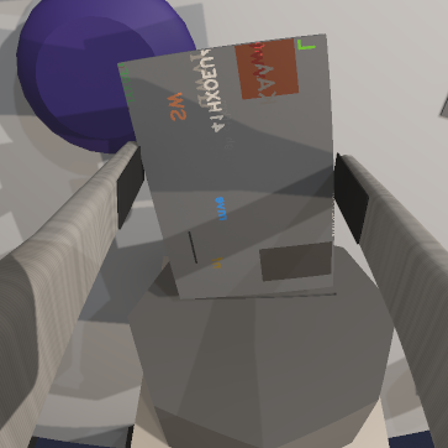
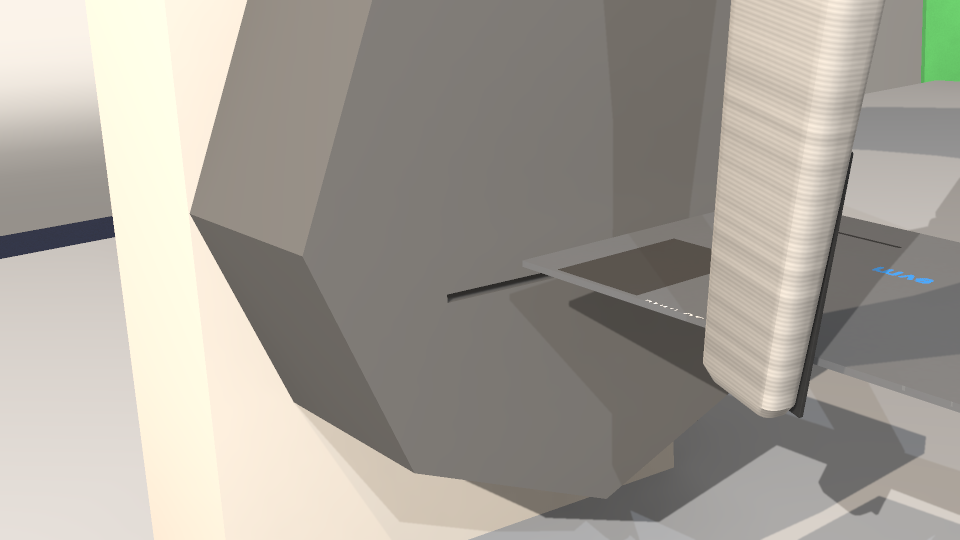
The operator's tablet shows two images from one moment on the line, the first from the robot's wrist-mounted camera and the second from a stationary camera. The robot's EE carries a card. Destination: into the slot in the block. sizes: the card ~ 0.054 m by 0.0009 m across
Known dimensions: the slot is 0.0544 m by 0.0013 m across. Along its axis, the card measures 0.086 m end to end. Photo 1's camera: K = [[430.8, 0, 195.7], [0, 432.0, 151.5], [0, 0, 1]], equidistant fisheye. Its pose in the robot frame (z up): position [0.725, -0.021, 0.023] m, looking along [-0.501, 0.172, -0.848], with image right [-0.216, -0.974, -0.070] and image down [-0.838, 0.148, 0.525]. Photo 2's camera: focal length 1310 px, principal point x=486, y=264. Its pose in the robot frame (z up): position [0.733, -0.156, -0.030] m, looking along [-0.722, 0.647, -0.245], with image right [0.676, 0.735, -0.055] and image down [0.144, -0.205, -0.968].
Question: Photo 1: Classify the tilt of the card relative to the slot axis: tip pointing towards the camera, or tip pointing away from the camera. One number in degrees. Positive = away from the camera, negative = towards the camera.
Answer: -4
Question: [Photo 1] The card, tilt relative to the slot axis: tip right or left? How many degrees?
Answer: Right, 7°
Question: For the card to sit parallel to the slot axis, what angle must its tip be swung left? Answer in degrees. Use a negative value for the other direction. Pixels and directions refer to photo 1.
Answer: 7
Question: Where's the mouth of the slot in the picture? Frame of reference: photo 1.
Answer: x=265, y=296
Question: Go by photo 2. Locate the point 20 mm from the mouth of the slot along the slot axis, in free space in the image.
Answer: x=681, y=288
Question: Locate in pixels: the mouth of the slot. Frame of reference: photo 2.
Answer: x=594, y=264
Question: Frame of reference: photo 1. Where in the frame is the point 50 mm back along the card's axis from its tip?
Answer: x=239, y=170
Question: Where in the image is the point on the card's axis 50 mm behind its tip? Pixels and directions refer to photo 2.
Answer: x=957, y=312
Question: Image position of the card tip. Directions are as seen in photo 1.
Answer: x=256, y=293
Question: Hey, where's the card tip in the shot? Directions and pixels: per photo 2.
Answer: x=654, y=229
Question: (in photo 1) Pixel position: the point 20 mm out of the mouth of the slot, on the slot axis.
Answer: x=268, y=260
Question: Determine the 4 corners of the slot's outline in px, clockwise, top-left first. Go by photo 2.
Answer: x=453, y=293, x=716, y=232, x=716, y=240, x=453, y=301
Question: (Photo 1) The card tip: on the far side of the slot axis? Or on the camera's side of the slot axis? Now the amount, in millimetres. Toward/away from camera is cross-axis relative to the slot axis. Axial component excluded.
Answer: Camera's side, 7 mm
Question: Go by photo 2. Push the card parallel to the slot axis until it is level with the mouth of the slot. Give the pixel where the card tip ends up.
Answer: x=612, y=219
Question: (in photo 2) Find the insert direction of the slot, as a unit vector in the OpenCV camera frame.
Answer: [-0.56, -0.17, 0.81]
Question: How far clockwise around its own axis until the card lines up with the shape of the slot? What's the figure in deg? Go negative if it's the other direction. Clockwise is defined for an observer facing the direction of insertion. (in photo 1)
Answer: -1
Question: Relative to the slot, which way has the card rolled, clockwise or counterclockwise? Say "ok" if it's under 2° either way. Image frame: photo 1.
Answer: ok
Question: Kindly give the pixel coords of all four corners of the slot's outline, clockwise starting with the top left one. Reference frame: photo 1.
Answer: x=196, y=296, x=333, y=292, x=334, y=295, x=196, y=298
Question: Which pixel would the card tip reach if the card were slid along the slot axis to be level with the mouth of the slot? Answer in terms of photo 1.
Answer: x=255, y=310
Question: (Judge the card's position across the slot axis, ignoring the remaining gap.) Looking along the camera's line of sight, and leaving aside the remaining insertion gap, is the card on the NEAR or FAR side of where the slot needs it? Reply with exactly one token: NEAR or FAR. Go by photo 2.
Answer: FAR
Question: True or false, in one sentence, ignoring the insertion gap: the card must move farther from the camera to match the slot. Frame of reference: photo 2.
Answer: False, it must not move farther from the camera.
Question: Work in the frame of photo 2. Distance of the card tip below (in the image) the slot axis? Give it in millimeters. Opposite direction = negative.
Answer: -8
